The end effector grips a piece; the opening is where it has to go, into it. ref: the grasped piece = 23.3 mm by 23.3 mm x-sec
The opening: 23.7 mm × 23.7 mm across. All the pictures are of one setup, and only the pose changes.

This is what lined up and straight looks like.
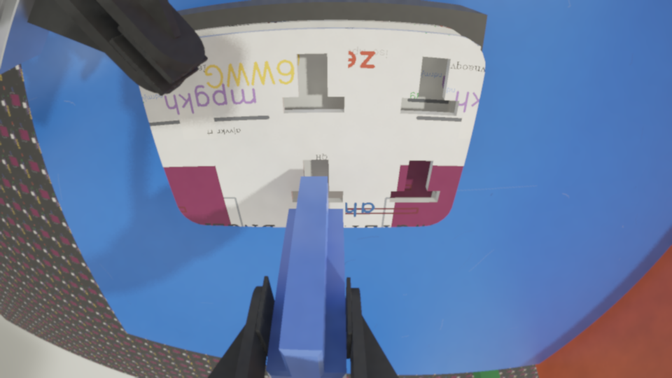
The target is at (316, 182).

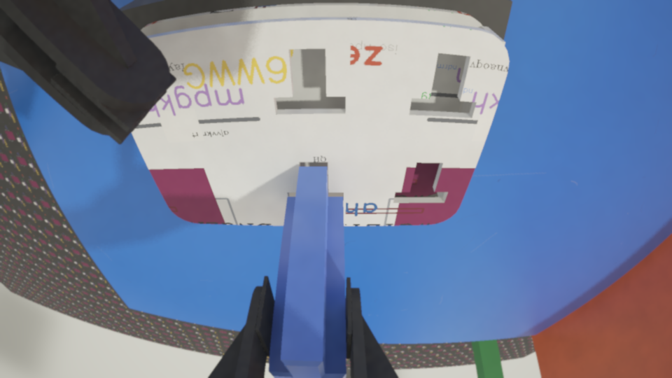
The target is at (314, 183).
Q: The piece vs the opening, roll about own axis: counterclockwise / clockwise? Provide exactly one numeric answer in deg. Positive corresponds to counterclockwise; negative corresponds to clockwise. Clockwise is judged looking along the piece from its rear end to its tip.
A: 0.0

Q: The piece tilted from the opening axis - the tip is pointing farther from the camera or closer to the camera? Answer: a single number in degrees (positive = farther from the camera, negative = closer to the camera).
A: 0.1

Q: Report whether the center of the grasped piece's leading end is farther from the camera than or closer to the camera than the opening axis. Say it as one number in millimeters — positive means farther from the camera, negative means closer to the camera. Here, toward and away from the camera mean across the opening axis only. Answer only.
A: 0.0

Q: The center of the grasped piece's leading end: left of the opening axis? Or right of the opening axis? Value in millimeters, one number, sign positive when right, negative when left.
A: 0.0

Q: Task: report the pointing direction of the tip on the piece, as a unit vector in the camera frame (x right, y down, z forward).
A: [0.00, -0.72, 0.69]

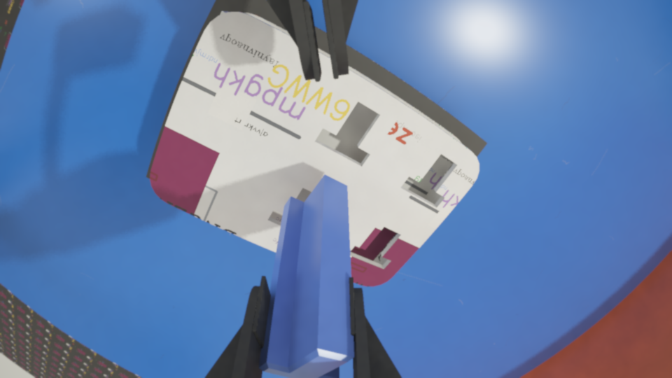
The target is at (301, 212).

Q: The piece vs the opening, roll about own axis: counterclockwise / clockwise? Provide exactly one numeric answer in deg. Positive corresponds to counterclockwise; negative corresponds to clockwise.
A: 0.0

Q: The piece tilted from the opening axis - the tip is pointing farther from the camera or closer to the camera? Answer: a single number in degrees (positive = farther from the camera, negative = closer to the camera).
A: -8.7

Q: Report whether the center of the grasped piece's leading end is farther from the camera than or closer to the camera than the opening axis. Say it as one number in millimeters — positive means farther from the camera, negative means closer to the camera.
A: -14.2

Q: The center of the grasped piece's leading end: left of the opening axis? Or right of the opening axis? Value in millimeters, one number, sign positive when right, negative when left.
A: 9.1

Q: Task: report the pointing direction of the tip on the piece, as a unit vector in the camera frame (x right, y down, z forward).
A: [0.00, -0.62, 0.79]

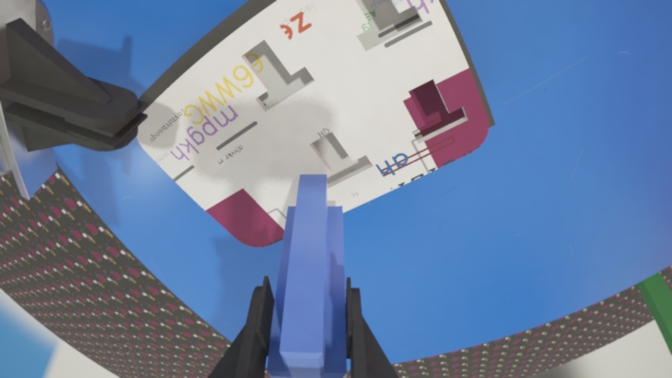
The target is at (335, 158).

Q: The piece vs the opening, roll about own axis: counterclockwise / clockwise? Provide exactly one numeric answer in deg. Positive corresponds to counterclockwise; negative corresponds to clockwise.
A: -31.8

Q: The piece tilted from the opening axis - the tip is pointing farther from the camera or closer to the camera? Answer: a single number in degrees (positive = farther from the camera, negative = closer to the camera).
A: -1.8

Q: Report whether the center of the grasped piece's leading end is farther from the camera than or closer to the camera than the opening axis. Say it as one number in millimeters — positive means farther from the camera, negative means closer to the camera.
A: 10.5

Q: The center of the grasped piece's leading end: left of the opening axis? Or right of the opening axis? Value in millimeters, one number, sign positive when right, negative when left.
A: -8.2

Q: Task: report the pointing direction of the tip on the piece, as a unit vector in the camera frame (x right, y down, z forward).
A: [0.00, -0.64, 0.77]

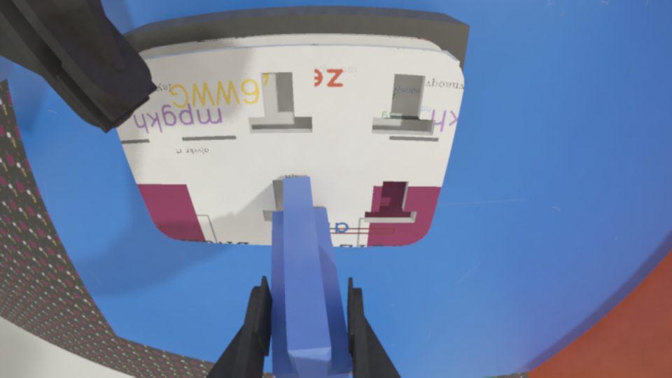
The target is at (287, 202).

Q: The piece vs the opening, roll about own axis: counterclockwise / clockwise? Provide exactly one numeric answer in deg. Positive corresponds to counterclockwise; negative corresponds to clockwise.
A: 0.3

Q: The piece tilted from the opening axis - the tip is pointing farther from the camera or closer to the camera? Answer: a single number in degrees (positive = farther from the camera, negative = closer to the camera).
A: 1.7

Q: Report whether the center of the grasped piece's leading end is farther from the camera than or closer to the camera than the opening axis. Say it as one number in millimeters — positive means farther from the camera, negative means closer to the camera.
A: -4.7

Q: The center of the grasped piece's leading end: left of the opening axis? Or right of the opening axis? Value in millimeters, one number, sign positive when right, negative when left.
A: 4.3

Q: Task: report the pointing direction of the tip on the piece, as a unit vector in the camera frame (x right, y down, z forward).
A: [-0.13, -0.61, 0.78]

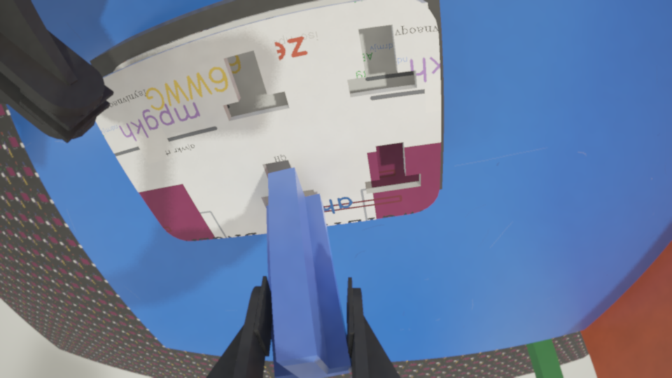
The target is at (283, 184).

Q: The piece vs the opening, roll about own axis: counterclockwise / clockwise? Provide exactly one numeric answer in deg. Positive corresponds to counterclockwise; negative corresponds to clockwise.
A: -0.5

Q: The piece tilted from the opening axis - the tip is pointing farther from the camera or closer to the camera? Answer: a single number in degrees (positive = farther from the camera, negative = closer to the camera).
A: -2.0

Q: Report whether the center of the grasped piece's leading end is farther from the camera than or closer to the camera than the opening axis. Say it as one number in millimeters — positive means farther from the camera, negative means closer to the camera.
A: -1.4

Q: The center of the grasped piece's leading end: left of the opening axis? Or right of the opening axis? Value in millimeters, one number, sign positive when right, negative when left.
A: 2.7

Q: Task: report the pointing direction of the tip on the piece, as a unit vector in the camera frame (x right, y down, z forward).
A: [-0.16, -0.69, 0.70]

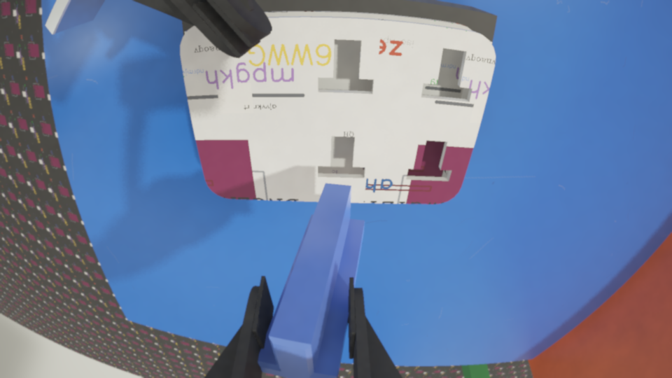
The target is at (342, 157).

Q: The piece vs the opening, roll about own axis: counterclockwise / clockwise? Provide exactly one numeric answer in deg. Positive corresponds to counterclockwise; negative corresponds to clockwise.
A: 1.9

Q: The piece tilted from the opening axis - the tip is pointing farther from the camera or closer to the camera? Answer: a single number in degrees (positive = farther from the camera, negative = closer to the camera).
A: 5.3

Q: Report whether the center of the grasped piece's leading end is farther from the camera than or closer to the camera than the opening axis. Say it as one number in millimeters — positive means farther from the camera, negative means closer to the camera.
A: 5.4

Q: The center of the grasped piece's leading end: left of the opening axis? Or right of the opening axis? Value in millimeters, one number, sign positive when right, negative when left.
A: -2.0

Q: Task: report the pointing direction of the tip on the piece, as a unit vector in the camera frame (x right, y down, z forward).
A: [0.17, -0.54, 0.82]

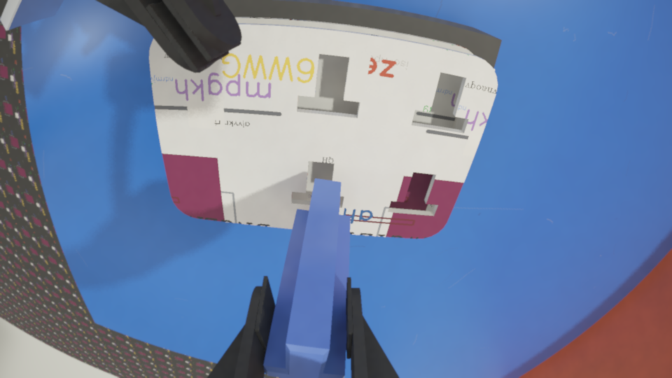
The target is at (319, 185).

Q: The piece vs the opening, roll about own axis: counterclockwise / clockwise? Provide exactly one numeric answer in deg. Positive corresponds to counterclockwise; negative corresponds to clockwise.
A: -0.4

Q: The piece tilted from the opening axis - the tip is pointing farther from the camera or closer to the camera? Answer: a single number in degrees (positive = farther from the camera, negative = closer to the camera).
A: 0.5

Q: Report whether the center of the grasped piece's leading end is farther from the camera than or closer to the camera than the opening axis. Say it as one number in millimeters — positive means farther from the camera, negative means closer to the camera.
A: 1.7

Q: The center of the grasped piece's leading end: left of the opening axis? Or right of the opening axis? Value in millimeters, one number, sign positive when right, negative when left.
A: 3.0

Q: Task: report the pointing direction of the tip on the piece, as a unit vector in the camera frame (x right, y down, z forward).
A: [0.05, -0.58, 0.81]
